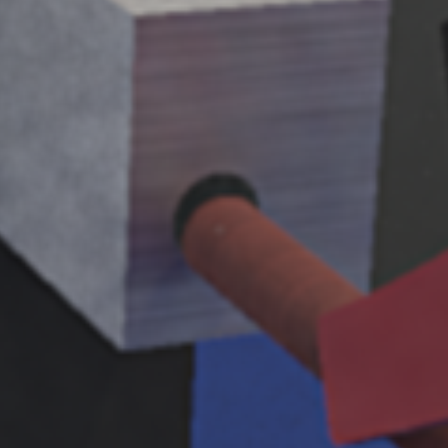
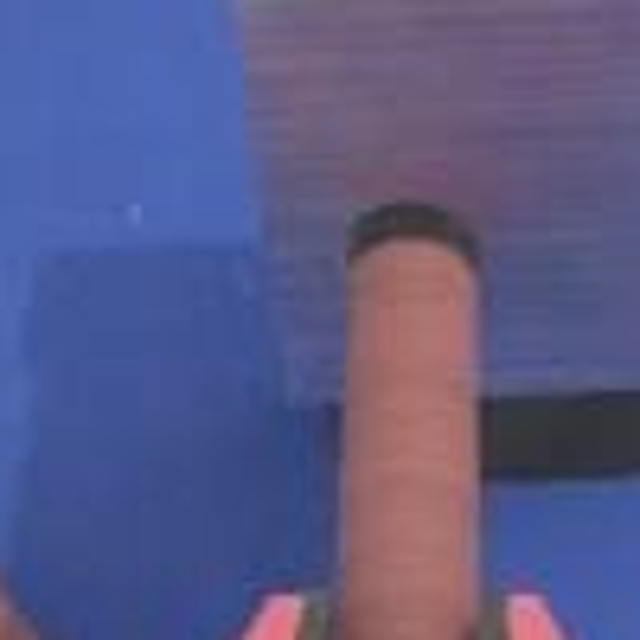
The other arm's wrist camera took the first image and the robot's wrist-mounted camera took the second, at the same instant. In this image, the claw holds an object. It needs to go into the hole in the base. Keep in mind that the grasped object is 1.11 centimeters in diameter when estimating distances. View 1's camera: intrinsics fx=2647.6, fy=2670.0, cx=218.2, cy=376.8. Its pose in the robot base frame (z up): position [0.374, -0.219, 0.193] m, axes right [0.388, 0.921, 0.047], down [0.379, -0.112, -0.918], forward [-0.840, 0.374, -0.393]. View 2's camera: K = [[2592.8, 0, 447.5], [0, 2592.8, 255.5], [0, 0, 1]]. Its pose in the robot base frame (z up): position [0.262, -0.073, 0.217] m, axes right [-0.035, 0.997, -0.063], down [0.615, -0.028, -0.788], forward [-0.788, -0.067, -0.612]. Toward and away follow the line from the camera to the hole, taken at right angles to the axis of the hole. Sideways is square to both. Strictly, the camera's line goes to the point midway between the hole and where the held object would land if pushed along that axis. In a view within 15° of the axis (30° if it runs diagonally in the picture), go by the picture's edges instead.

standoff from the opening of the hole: 0.2 cm
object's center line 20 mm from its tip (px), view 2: (410, 446)

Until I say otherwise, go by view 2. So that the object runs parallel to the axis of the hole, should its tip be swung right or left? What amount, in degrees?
0 degrees
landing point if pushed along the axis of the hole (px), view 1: (216, 233)
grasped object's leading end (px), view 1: (222, 238)
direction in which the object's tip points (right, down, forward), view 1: [-0.42, -0.39, 0.82]

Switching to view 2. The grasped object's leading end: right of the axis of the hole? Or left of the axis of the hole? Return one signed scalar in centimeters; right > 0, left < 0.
0.0
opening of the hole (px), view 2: (409, 258)
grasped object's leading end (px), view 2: (412, 288)

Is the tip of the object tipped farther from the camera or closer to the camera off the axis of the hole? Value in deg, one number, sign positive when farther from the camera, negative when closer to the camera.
-1

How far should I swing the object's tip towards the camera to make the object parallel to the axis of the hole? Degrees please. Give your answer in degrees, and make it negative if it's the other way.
-1
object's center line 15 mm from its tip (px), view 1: (274, 281)
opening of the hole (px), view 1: (216, 218)

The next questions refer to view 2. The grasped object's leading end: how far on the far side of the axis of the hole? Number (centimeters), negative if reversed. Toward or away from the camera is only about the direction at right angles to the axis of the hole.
0.2

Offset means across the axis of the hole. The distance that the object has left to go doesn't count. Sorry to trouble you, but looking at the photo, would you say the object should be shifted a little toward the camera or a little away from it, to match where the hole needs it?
toward
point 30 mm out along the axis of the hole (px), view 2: (405, 495)
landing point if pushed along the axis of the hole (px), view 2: (412, 276)
